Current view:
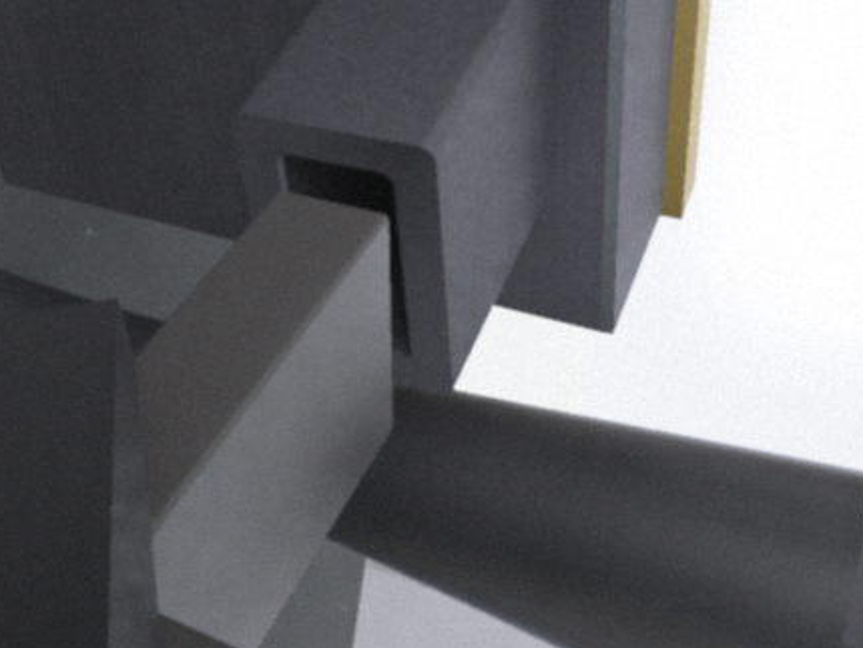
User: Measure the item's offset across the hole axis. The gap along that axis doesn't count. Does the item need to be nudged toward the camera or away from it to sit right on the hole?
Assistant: Away from it
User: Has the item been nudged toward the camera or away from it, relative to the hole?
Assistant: Toward it
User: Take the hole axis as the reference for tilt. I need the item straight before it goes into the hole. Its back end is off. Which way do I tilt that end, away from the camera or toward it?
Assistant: Away from the camera.
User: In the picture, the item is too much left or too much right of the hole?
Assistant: Too much right
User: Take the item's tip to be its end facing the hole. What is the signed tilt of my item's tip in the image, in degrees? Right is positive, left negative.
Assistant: 4°
